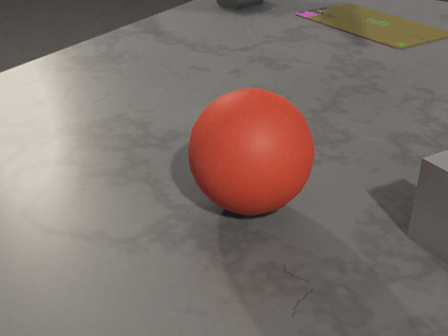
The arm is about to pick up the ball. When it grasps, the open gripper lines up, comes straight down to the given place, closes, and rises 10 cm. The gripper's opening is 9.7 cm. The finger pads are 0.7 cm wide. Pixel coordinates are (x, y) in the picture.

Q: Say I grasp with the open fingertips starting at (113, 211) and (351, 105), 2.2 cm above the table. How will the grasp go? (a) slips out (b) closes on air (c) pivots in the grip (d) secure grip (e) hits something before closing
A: d
